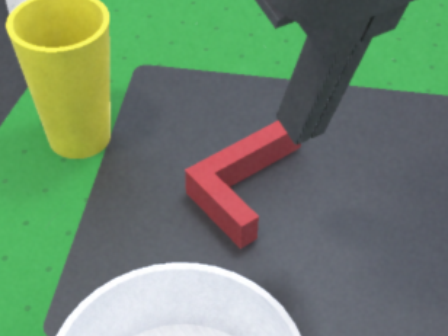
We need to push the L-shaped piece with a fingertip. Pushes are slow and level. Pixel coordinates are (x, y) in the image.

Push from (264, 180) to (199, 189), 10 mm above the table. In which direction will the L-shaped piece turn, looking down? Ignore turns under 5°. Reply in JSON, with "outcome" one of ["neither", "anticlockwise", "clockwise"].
{"outcome": "clockwise"}
